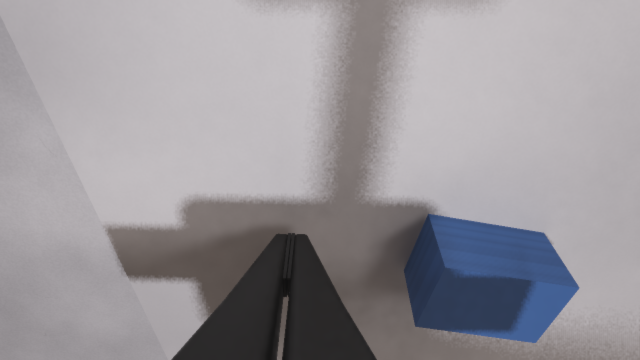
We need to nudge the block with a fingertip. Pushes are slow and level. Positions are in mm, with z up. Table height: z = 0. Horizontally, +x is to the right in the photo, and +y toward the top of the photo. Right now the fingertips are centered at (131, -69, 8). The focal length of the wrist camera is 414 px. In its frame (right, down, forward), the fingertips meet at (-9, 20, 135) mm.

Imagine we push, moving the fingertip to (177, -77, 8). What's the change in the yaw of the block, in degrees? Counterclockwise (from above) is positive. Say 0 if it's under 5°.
0
